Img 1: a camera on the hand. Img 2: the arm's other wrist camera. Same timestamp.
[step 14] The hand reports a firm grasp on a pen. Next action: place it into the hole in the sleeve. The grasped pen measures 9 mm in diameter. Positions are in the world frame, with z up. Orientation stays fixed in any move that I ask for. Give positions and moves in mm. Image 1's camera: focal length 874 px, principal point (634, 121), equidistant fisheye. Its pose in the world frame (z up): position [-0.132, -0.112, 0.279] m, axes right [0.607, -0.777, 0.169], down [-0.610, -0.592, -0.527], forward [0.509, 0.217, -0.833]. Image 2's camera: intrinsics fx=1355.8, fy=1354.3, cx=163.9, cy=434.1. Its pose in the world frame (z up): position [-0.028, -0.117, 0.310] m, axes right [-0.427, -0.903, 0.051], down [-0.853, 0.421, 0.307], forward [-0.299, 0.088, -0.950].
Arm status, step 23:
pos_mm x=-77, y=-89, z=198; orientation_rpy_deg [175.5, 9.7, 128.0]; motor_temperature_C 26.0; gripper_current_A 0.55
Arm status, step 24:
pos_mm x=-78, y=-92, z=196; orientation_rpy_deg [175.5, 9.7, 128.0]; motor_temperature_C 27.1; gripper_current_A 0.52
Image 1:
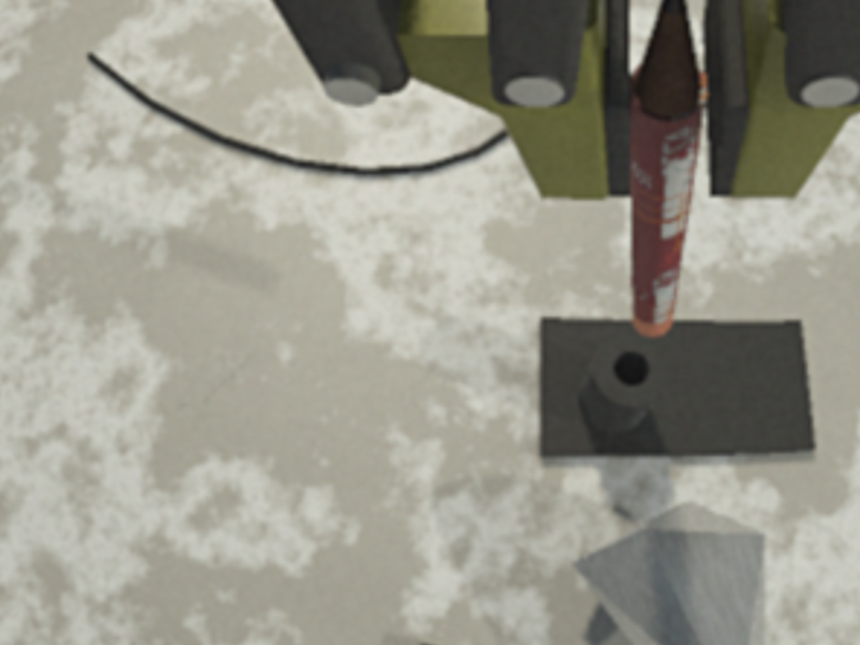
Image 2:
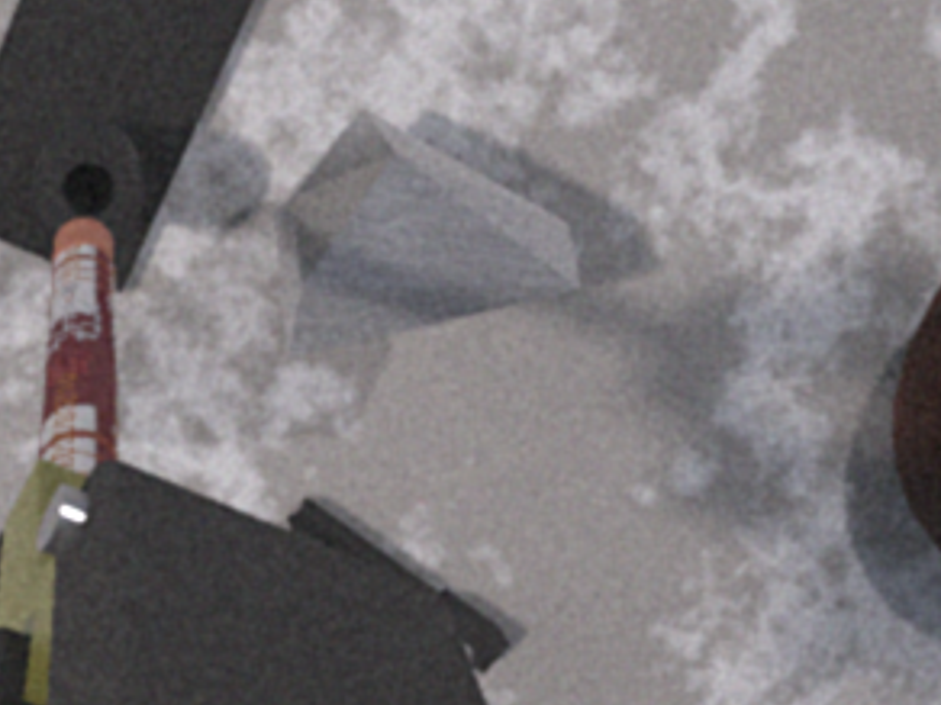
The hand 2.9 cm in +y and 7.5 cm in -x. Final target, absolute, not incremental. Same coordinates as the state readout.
x=-153, y=-63, z=196
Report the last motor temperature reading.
27.1 C
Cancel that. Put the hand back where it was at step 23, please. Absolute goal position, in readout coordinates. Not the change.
x=-77, y=-89, z=198
